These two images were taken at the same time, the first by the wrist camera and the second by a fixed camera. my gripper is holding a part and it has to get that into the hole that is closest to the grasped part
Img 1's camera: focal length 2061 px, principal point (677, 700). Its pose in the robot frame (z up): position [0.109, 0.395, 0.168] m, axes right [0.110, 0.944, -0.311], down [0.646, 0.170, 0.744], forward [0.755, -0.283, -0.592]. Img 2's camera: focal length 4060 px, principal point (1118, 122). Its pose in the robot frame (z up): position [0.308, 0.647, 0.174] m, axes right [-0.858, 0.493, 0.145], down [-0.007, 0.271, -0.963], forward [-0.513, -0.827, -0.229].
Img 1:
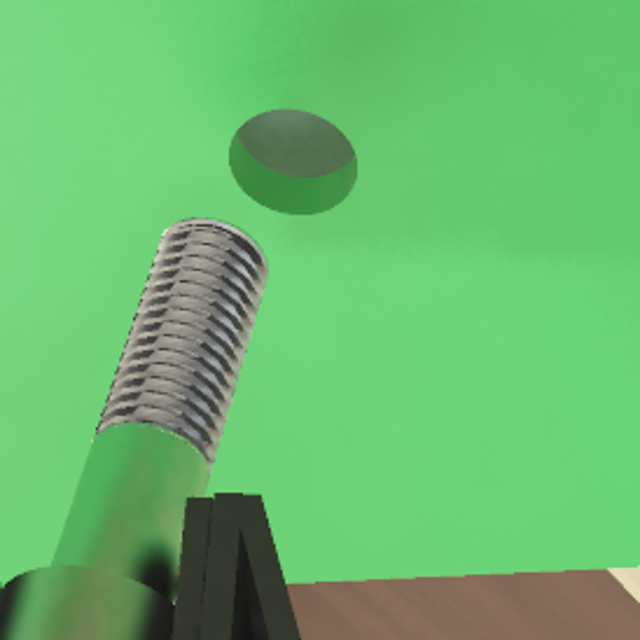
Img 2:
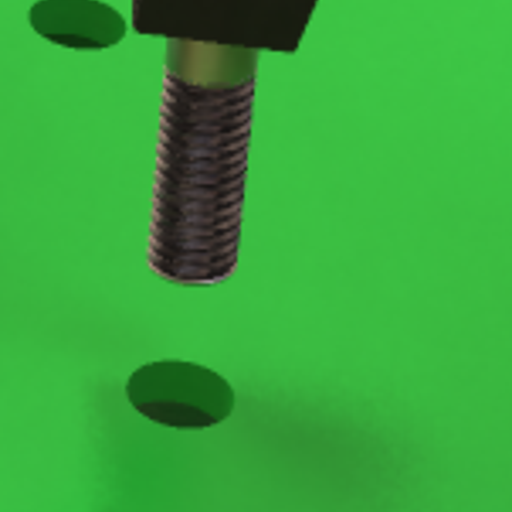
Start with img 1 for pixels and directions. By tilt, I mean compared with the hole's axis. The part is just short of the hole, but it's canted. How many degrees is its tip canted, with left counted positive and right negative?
-6°

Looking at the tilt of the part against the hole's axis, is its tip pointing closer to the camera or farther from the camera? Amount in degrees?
5° closer

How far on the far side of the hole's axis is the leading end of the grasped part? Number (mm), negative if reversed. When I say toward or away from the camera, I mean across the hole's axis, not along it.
+1

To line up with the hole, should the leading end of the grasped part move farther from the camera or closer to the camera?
Closer

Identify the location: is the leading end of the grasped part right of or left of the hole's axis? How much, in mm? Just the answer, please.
4 mm left

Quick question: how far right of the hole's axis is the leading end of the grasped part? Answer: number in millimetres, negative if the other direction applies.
-4
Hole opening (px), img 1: (293, 163)
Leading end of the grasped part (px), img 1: (215, 257)
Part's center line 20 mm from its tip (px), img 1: (149, 467)
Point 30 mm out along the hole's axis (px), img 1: (254, 446)
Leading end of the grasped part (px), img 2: (191, 265)
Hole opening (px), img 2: (180, 394)
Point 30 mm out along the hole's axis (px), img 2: (238, 114)
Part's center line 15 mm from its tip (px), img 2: (206, 113)
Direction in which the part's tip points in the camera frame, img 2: [-0.19, 0.88, 0.45]
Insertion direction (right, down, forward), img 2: [-0.28, 0.81, 0.51]
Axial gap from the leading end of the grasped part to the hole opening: 11 mm
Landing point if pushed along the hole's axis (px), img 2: (172, 360)
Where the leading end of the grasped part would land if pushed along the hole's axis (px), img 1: (230, 165)

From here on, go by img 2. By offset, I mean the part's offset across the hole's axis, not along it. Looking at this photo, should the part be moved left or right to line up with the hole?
It should be moved right.

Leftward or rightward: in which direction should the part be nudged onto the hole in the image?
Rightward
